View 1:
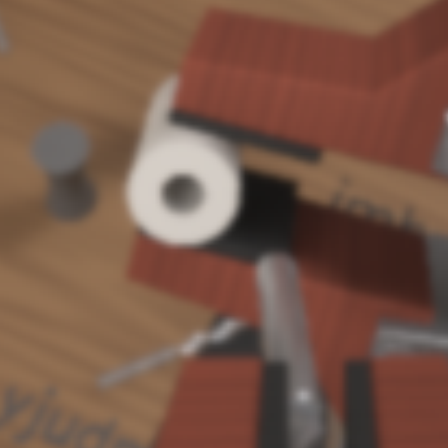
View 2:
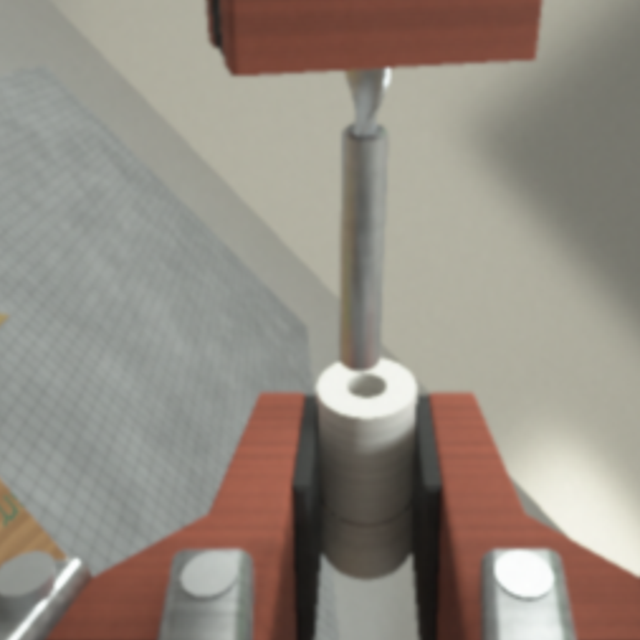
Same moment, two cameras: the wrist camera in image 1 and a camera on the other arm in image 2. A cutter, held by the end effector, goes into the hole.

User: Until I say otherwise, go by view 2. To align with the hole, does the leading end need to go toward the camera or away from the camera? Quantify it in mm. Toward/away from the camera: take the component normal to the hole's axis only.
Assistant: Away, 10.6 mm
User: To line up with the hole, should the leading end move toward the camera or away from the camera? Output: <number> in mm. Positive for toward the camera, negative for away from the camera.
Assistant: -10.6
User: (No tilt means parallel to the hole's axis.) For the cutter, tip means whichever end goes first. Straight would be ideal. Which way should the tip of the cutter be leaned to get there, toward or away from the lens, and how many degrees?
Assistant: Toward the lens, 4°
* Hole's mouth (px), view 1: (182, 194)
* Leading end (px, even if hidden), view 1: (276, 270)
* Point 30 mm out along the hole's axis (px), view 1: (153, 347)
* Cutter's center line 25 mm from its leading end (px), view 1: (297, 419)
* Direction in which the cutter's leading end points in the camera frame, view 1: [-0.11, -0.25, 0.96]
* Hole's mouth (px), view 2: (366, 385)
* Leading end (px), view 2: (359, 361)
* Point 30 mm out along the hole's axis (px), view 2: (366, 142)
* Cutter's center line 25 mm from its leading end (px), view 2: (365, 124)
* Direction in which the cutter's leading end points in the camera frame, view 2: [-0.03, 0.93, 0.38]
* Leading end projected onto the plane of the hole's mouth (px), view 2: (359, 447)
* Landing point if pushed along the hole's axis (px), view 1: (277, 224)
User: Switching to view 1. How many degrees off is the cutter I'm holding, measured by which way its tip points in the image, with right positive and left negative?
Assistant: -4°
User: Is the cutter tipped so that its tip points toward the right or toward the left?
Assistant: Its tip points toward the left.
